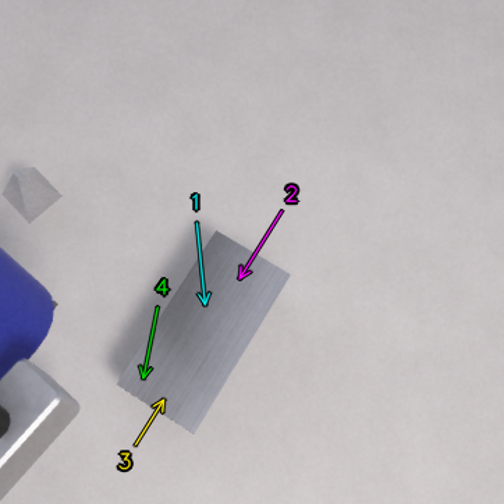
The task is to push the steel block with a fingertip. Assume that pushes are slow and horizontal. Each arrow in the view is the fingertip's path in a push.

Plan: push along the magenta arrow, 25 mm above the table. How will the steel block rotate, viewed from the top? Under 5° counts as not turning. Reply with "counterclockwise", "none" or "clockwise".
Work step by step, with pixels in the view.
The push goes from [282, 210] to [239, 278].
In the view, it goes mostly down.
The center of mass is at [204, 334].
The push's line passes through the center of mass.
Pushing down, through the center of mass, slides it with almost no turn.
Answer: none
